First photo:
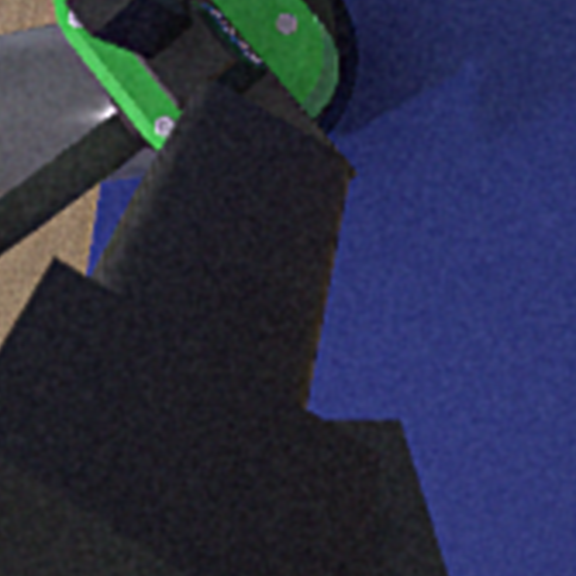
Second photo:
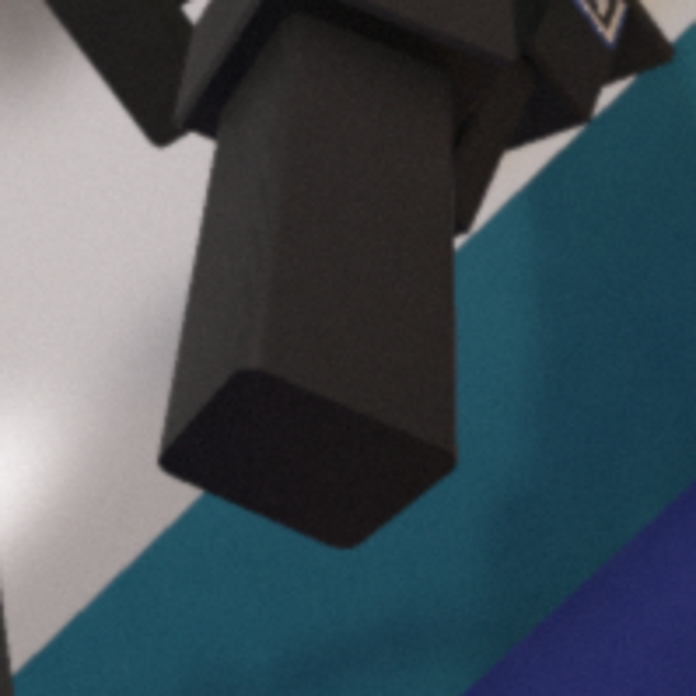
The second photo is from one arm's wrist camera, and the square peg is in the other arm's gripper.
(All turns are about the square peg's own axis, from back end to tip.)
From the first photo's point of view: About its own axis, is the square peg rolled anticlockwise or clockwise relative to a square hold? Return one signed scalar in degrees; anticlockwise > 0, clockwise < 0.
-26.2
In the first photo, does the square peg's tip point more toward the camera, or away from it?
away
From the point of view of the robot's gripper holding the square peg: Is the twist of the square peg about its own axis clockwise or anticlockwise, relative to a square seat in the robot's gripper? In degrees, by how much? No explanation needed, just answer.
26.2° clockwise
